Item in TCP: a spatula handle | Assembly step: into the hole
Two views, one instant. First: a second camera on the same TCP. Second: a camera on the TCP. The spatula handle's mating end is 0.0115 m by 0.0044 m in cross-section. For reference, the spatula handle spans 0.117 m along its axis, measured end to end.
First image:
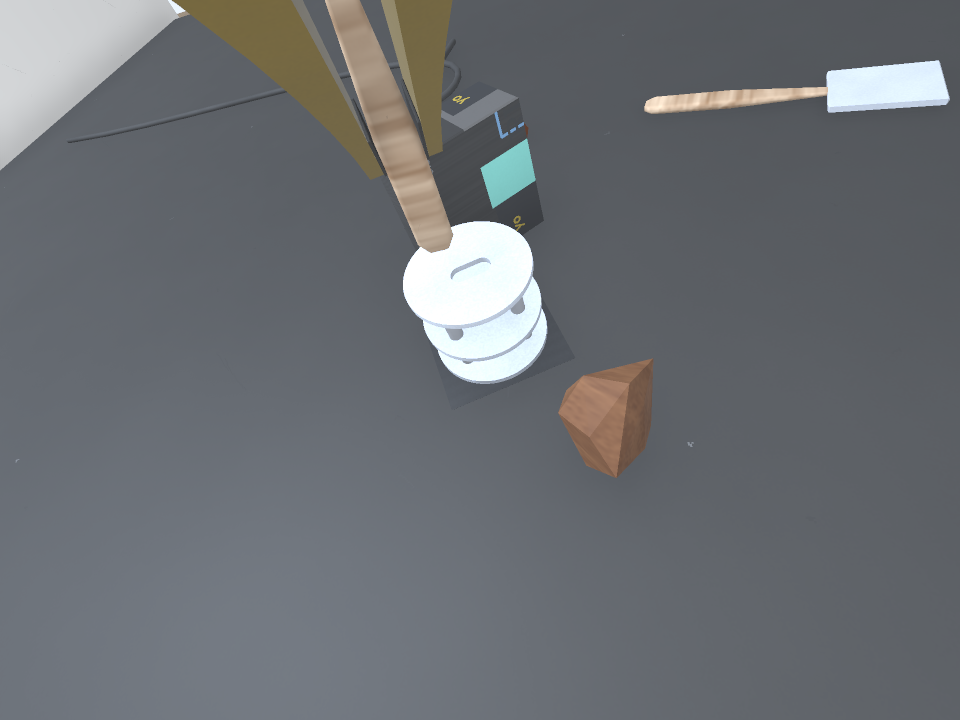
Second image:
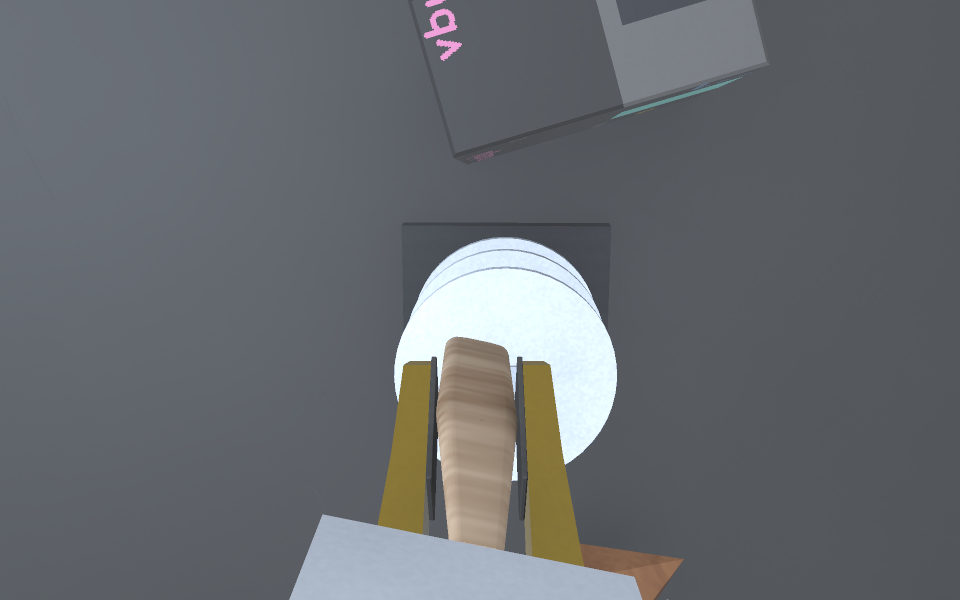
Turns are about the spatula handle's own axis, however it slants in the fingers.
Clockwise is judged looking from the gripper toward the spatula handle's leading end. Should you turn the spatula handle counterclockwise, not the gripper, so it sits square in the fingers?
yes
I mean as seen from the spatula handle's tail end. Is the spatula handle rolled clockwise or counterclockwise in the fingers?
clockwise
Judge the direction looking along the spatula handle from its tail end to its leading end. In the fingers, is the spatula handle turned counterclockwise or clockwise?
clockwise
